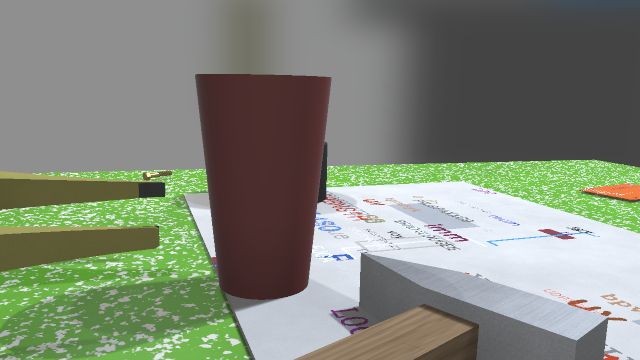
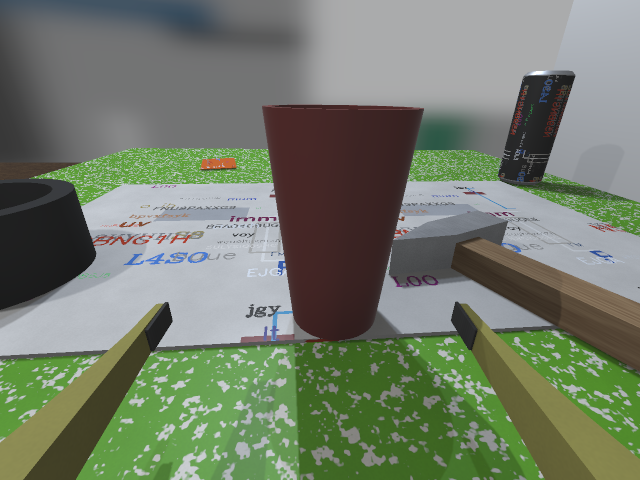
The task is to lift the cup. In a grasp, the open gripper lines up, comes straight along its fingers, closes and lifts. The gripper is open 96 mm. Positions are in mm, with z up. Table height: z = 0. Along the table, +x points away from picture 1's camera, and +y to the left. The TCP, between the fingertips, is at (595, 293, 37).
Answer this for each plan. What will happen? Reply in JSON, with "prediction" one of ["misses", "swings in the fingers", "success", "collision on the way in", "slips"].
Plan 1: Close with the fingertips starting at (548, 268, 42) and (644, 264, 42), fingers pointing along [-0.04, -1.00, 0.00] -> {"prediction": "slips"}
